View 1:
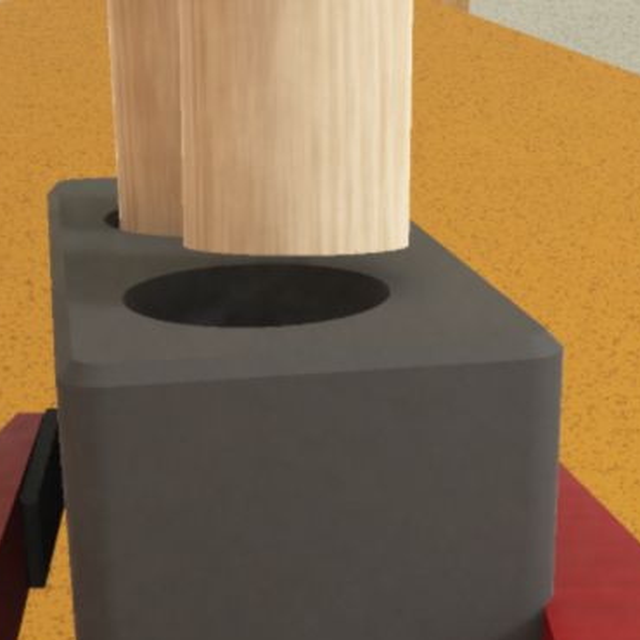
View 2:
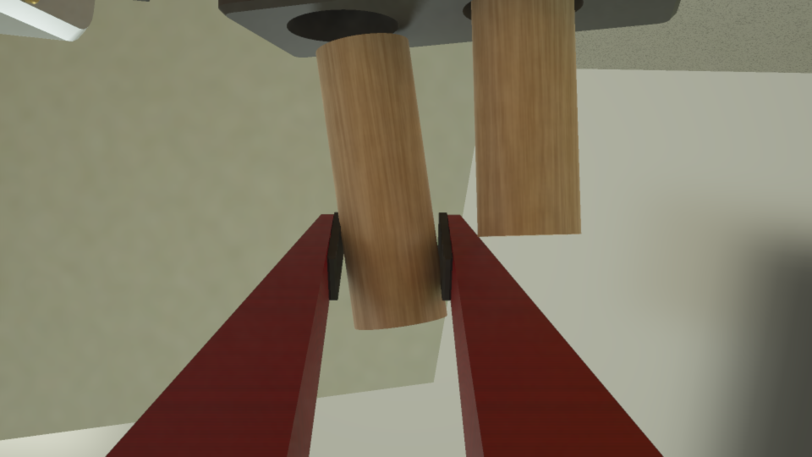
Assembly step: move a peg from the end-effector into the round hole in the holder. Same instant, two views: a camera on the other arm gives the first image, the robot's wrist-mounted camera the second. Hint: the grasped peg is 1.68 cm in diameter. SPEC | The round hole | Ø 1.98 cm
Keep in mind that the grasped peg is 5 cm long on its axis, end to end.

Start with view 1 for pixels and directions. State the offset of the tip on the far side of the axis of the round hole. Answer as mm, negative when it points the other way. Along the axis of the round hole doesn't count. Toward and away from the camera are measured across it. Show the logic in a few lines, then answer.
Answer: View 1: tip at [295, 244], round hole at [256, 293]
View 2: tip at [362, 47], round hole at [343, 27]
Let g be the gap along the axis, d the offset away from view 1's camera, and s the offset to the right in view 1
s ≈ 3.0 mm
In view 1 it looks 3.6 mm out along the axis: 0.97 g + 0.24 d = 3.6
In view 2 it looks 3.3 mm across the axis (right is positive): 0.98 d + 0.19 s = 3.3
Solving: g = 3.0 mm, d = 2.8 mm
Answer: 2.8
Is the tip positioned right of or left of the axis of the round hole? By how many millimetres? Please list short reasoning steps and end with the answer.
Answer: Tip at [295, 244], round hole at [256, 293]
Gap along the axis ≈ 3.0 mm
Pushed straight in, it lands at [296, 283]
Its miss has a component of 40.4 px right
Scale that way ≈ 13.42 px/mm
Offset = 40.4 / 13.42 = 3.0 mm
Answer: 3.0 mm right
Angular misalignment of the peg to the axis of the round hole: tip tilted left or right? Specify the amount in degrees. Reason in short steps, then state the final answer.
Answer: Tip at [295, 244]
10 mm back along its center line: [295, 106]
If it were straight, that would be at [293, 107]
The difference has a component of 2.7 px right
At about 13.74 px/mm, that's 2.7 / 13.74 = 0.2 mm
Its back end leans asin(0.2 / 10) = 1° that way, so its tip points left
Answer: 1° left
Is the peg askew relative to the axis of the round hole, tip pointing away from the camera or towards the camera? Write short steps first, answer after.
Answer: If it were straight, the peg would be seen about 78° from end-on
It's seen about 85° from end-on
Its back end leans 85 - 78 = 7° away from the camera, so its tip points towards the camera
Answer: Towards
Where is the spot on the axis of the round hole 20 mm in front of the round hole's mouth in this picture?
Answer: [248, 10]
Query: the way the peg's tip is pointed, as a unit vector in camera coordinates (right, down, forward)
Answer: [0.00, 0.97, 0.24]
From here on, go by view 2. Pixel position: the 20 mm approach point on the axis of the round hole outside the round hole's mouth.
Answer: [346, 140]
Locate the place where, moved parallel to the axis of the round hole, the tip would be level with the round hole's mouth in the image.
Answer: [361, 31]
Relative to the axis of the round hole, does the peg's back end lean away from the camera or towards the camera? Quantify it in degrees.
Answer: 0°
